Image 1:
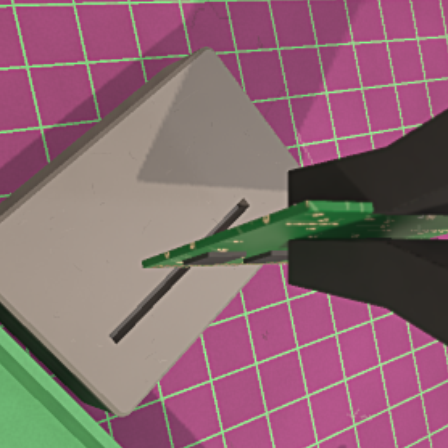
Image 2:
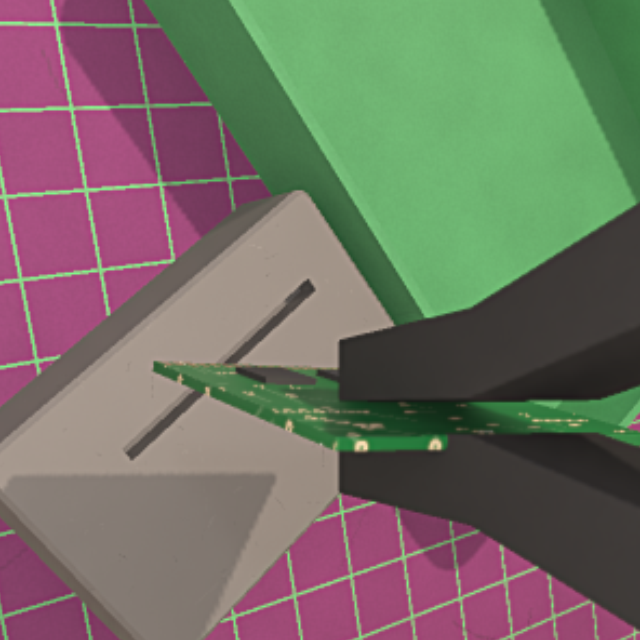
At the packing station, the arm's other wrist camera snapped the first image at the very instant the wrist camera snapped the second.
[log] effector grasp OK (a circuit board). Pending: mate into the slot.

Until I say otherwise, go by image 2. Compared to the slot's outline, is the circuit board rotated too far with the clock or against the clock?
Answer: with
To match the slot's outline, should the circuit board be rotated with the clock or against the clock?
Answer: against
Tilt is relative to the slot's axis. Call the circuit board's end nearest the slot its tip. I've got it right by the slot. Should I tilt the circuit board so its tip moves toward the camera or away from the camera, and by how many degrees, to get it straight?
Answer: Tip toward the camera, 2°
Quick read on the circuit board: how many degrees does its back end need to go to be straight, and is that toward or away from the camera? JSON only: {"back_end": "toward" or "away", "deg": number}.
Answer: {"back_end": "away", "deg": 2}
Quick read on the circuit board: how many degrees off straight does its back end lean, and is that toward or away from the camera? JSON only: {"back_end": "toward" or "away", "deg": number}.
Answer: {"back_end": "toward", "deg": 2}
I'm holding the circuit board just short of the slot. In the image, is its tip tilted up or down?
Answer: Up
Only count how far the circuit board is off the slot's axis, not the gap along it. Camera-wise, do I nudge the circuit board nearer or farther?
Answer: farther
